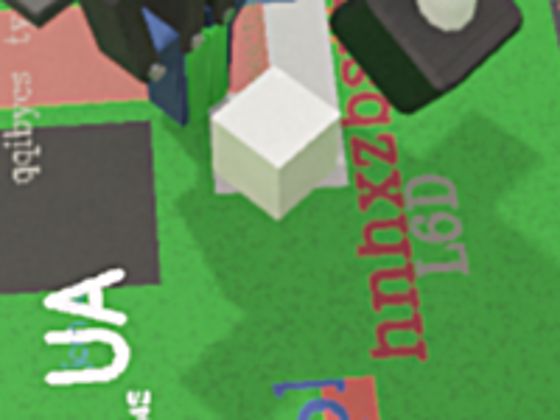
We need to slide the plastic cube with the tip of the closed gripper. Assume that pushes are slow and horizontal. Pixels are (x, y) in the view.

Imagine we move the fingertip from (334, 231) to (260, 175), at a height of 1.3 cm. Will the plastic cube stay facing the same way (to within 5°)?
No
